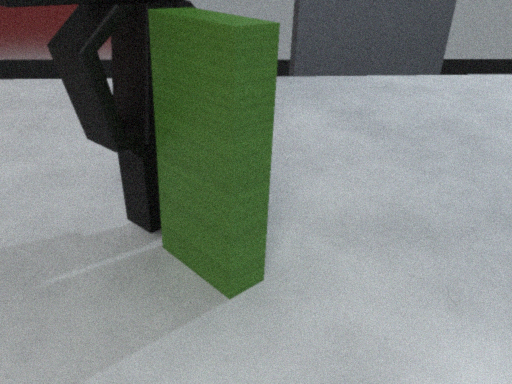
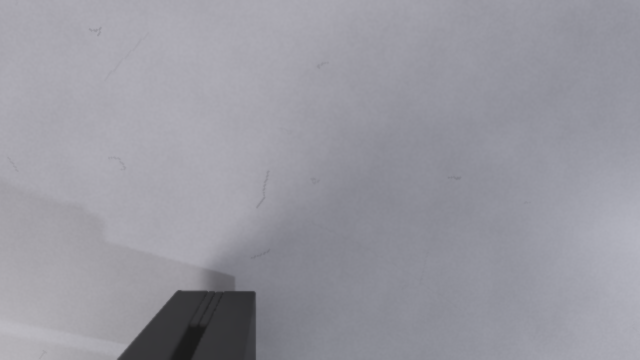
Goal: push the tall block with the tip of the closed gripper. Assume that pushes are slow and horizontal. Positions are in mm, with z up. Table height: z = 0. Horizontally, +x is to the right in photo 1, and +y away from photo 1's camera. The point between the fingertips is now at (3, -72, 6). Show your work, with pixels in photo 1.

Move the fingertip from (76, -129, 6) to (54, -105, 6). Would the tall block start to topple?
Center of mass: (210, 155)
Path: (298, 294) to (246, 259)
The push is 6 mm up, and the edge of the base is 27 mm past the center of mass.
Tipping takes table friction over about 4.5, and most tables have less.
Answer: No
